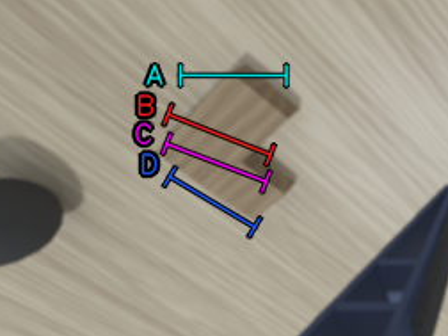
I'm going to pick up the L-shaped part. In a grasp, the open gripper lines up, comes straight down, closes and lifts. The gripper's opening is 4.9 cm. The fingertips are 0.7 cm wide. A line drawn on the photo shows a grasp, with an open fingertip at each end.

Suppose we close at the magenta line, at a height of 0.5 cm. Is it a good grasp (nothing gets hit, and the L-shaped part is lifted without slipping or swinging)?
No.
